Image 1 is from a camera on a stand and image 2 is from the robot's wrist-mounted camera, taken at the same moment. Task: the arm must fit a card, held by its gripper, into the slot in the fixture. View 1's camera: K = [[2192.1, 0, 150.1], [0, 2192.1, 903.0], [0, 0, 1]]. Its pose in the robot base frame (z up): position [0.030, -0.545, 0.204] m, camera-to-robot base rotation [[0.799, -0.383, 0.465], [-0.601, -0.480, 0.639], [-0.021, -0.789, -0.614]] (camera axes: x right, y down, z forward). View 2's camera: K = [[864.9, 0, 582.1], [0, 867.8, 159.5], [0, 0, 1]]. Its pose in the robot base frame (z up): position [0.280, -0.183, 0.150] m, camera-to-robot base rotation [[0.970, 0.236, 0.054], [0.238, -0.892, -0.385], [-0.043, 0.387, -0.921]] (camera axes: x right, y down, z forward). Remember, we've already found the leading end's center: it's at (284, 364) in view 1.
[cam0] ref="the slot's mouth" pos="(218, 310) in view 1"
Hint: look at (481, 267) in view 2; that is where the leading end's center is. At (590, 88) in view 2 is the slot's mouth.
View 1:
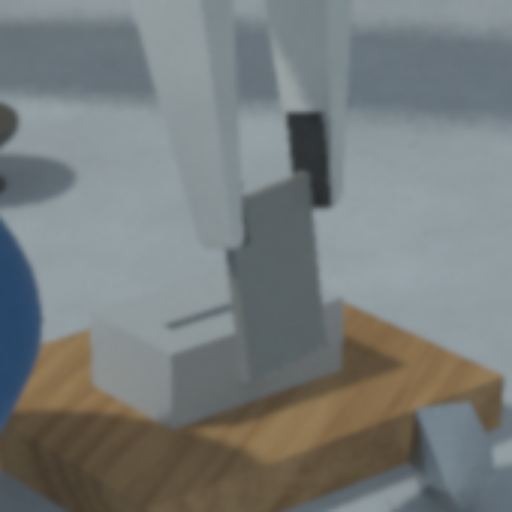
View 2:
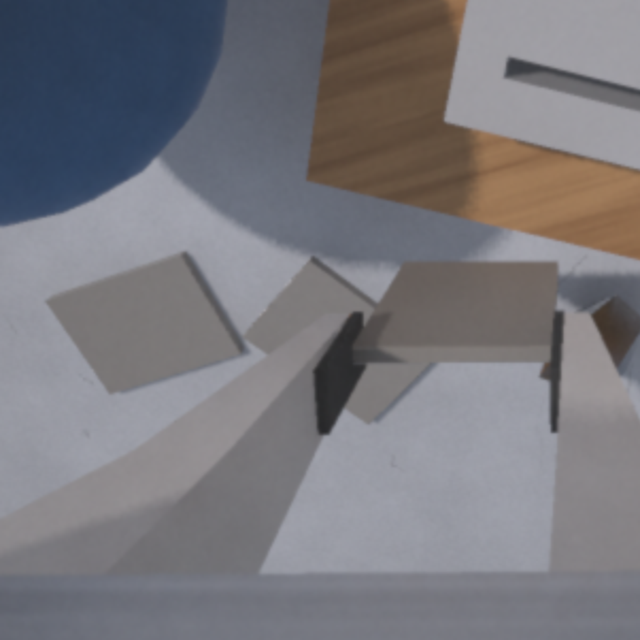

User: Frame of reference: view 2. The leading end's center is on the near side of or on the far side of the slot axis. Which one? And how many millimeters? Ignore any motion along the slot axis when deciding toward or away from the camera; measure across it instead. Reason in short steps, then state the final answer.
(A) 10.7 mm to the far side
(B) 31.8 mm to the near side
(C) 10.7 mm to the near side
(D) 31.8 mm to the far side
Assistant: View 2: leading end at (481, 267), slot at (590, 88)
View 1: leading end at (284, 364), slot at (218, 310)
Let g be the gap along the axis, d the offset away from view 2's camera, and s the offset to the right in view 2
s ≈ -9.9 mm
In view 2 it looks 29.4 mm out along the axis: 0.31 g + 0.94 d + 0.12 s = 29.4
In view 1 it looks -9.7 mm out along the axis: 0.92 g - 0.3 d + 0.24 s = -9.7
Solving: g = 2.4 mm, d = 31.8 mm
=> D
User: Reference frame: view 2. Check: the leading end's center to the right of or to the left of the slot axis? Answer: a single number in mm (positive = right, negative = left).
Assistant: -9.9
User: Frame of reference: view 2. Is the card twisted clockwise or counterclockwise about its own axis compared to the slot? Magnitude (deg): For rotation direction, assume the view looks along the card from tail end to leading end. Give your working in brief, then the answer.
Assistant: Across its leading end, its midline runs from (404, 267) to (558, 267)
Matched to the slot, that would run from (405, 249) to (556, 285)
So it's rolled about 14° counterclockwise
=> counterclockwise, 14°
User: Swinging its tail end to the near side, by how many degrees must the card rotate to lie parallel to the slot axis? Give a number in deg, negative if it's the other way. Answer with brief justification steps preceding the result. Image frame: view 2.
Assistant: If it were straight, the card would be seen about 31° from end-on
It's seen about 20° from end-on
Its tail end leans 31 - 20 = 11° to the near side, so its leading end points to the far side
=> -11
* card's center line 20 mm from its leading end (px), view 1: (272, 255)
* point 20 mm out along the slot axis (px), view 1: (217, 211)
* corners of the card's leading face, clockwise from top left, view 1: (241, 383), (317, 345), (326, 346), (250, 384)
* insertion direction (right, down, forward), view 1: [0.02, 0.79, 0.61]
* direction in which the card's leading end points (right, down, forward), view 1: [0.14, 0.87, 0.48]
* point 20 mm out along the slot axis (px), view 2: (584, 138)
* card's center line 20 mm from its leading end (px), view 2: (465, 316)
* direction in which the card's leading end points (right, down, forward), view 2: [0.00, -0.21, 0.98]
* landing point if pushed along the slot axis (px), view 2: (483, 259)
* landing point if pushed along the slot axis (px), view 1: (284, 376)
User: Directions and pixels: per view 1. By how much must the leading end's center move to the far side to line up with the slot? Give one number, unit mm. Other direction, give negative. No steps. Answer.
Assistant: 30.6
